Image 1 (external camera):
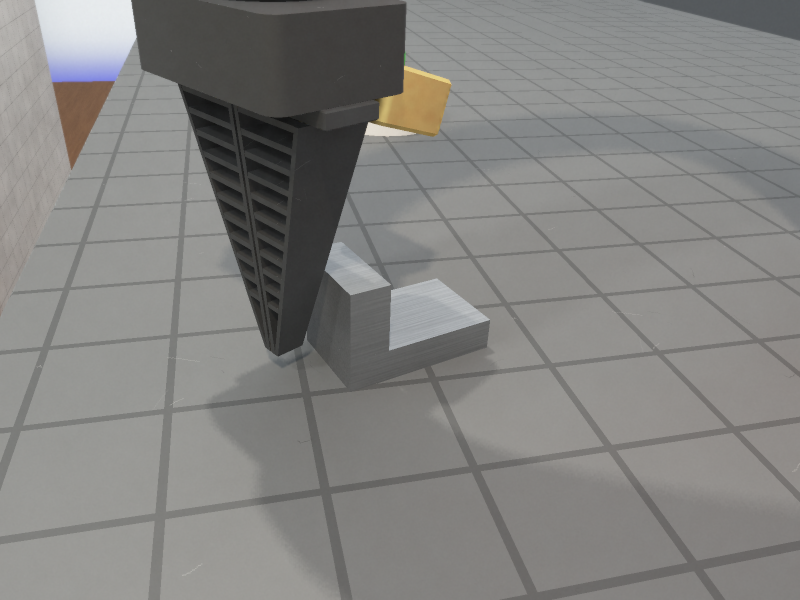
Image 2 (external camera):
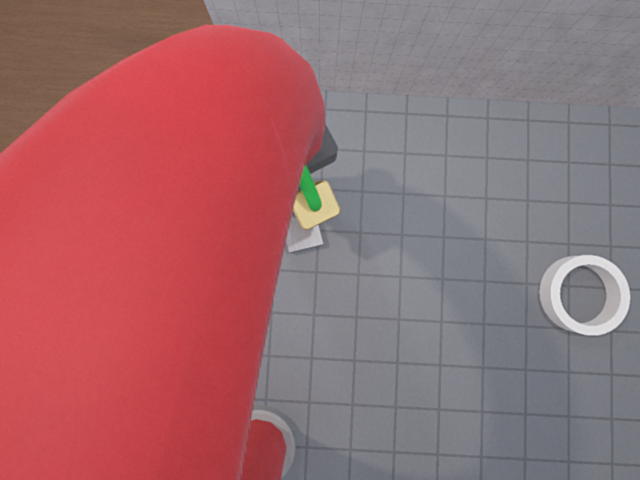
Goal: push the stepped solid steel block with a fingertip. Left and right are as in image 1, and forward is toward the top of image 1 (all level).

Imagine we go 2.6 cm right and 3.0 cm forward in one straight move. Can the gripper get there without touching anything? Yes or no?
No
